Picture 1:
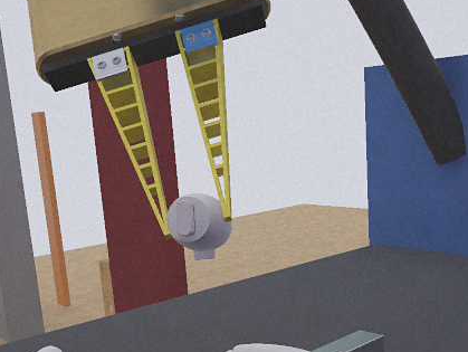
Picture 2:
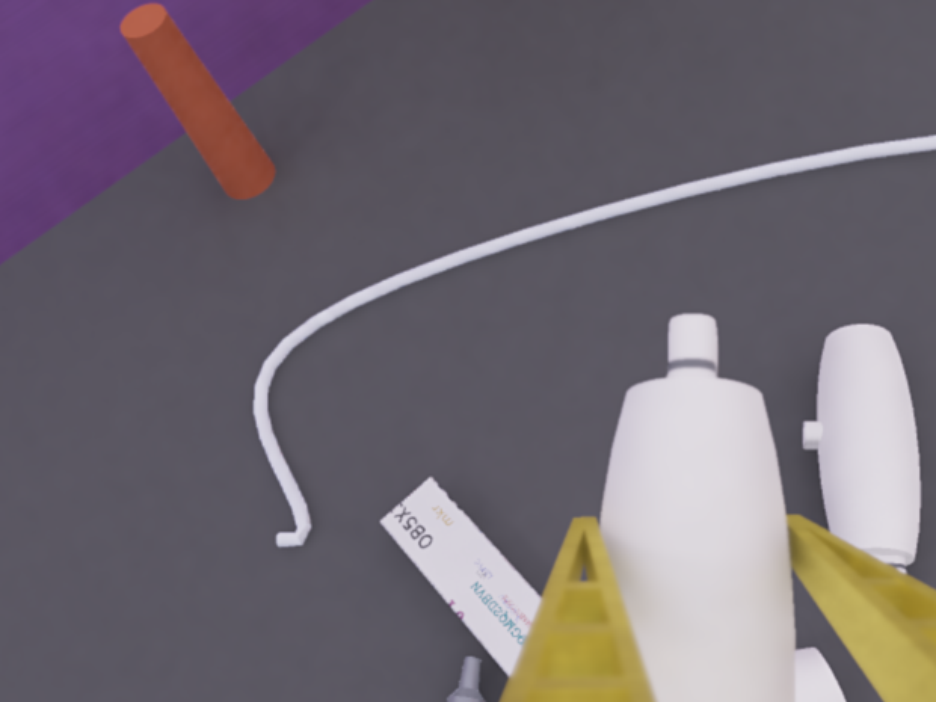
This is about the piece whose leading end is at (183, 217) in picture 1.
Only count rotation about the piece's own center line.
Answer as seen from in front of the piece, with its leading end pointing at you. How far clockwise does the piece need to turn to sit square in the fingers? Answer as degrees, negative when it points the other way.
-13
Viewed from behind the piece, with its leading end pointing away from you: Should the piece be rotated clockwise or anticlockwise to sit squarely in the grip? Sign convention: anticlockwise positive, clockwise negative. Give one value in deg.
-13
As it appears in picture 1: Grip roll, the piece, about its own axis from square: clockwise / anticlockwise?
Clockwise
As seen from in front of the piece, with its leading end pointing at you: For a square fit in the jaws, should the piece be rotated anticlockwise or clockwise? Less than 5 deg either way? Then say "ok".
Anticlockwise
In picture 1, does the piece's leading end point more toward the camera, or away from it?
Toward
